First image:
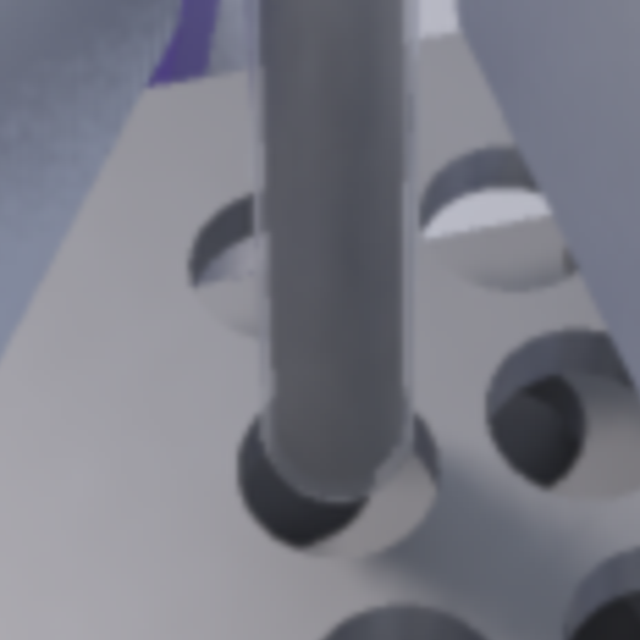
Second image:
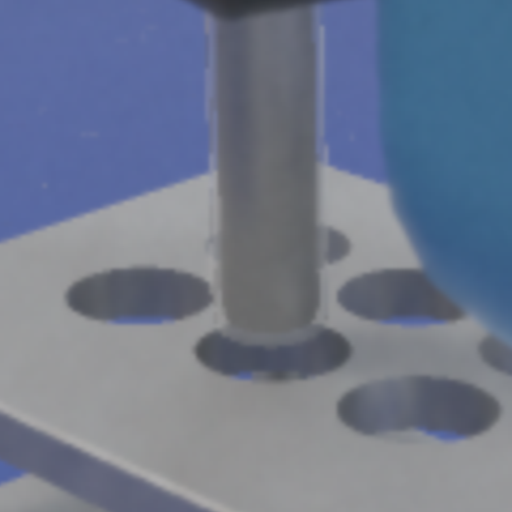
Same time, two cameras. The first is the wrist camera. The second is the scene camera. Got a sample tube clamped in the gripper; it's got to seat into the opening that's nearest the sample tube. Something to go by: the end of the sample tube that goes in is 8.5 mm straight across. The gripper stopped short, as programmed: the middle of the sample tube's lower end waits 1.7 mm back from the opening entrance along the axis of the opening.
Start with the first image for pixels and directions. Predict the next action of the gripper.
It's lined up and straight, so guide it straight in.
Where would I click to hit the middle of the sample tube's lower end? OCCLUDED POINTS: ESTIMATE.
(338, 441)
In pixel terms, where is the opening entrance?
(338, 465)
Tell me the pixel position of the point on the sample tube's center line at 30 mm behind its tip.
(333, 63)
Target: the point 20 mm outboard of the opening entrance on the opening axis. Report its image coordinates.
(335, 227)
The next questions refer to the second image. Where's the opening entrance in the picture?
(273, 349)
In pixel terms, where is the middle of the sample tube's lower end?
(270, 326)
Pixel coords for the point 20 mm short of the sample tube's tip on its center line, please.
(265, 66)
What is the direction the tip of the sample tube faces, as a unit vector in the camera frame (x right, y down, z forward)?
[0.03, 0.98, 0.19]
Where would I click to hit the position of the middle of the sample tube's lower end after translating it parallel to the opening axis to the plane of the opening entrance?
(271, 348)
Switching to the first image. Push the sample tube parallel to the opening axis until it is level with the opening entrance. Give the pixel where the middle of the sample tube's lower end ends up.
(338, 460)
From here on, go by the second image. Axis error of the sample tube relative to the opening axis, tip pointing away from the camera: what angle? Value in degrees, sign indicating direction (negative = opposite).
0
